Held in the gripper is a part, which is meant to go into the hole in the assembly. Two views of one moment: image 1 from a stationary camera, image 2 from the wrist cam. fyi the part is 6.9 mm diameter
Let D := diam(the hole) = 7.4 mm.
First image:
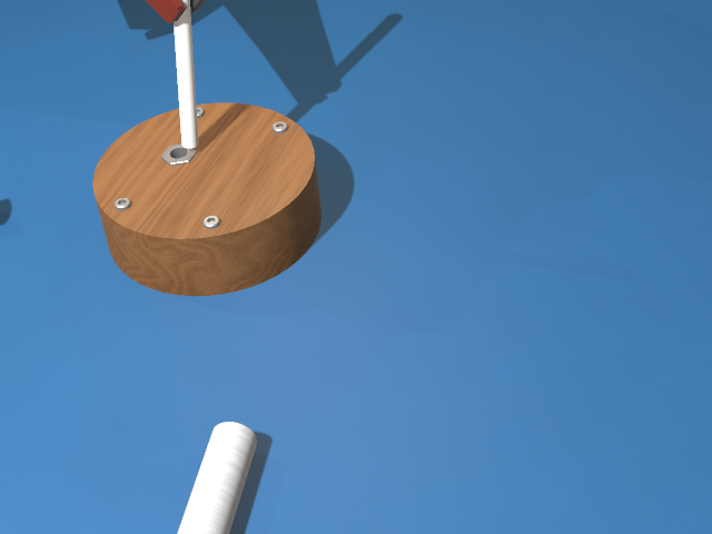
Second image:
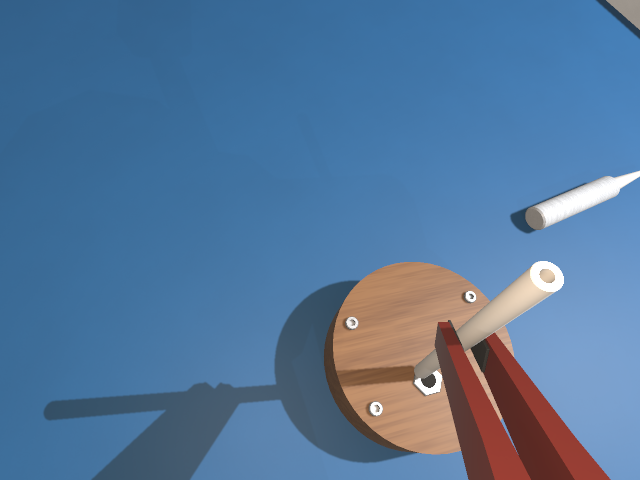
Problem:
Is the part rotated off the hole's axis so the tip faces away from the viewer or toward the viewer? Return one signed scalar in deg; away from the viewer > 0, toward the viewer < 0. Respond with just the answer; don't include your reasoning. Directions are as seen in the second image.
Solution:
+7
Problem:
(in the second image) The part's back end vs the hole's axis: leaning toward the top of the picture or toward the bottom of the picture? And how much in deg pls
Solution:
up, 4 degrees
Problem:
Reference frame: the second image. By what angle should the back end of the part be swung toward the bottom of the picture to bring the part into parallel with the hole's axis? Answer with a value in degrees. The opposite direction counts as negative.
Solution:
+4
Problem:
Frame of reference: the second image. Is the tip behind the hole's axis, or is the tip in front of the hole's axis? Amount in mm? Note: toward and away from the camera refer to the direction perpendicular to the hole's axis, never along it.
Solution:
in front, 2.9 mm
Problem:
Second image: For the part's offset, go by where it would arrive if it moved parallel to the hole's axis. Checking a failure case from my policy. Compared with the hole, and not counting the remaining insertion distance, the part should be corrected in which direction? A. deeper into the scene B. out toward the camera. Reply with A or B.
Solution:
A
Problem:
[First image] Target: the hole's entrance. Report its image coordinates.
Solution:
[178, 153]
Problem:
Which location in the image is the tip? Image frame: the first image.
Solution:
[190, 144]
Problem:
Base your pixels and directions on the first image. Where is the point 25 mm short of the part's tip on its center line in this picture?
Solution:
[186, 90]
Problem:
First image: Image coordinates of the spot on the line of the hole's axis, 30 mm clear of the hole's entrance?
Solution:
[166, 92]
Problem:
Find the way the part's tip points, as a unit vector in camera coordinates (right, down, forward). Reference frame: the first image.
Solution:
[-0.02, 0.81, 0.59]
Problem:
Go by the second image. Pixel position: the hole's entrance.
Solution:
[428, 379]
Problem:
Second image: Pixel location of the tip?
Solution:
[421, 371]
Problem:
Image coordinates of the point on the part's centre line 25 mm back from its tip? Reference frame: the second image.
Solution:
[434, 361]
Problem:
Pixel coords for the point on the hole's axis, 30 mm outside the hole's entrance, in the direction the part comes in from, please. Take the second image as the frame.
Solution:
[455, 370]
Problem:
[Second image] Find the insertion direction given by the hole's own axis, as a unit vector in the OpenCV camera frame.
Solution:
[-0.14, 0.42, 0.90]
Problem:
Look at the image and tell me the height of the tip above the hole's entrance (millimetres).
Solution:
3.1 mm
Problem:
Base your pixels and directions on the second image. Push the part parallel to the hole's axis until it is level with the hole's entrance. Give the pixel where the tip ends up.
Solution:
[419, 371]
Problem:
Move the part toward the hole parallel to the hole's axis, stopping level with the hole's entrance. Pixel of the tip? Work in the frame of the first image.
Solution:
[191, 150]
